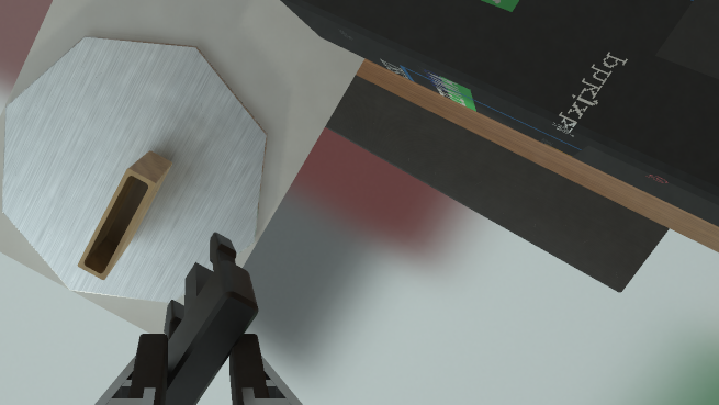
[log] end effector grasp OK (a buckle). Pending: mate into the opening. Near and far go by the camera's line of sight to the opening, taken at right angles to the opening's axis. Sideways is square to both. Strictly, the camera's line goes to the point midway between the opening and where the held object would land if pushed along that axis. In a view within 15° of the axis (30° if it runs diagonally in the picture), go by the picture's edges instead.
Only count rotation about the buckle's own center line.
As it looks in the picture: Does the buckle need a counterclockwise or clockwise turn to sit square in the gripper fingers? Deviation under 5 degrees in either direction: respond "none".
counterclockwise
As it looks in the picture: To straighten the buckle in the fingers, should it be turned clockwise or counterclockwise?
counterclockwise
